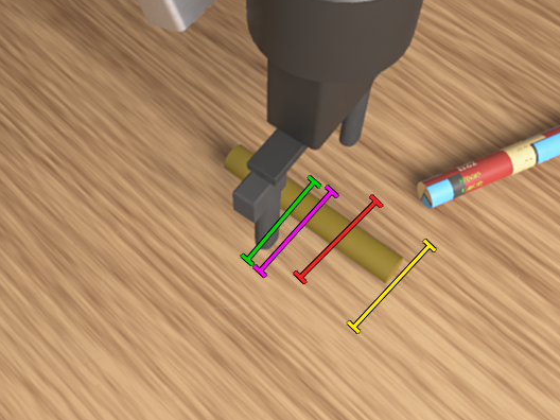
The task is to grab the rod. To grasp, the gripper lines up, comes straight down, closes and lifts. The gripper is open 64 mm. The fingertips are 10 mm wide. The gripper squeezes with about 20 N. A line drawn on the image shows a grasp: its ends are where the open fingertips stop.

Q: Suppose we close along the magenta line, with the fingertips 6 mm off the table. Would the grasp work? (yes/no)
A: yes
